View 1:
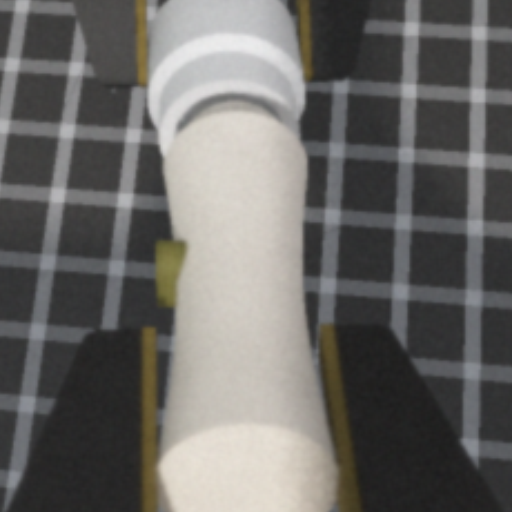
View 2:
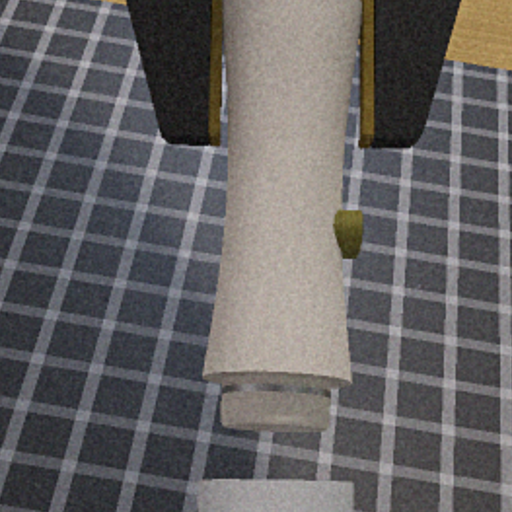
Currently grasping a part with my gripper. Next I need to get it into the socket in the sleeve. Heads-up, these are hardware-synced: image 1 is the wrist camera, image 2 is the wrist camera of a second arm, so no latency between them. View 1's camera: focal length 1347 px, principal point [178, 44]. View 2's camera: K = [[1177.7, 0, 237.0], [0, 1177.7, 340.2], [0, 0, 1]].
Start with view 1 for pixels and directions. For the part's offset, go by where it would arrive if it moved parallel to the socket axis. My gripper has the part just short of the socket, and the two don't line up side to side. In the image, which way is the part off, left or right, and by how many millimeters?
Right, 0.6 mm

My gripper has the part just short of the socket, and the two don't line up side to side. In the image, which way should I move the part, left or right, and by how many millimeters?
Left, 0.6 mm

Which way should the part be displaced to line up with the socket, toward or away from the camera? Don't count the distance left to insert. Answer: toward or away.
away

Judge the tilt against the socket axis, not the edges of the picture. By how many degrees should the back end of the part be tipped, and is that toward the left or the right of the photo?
2°, toward the right.

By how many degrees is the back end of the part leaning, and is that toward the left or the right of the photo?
2°, toward the left.
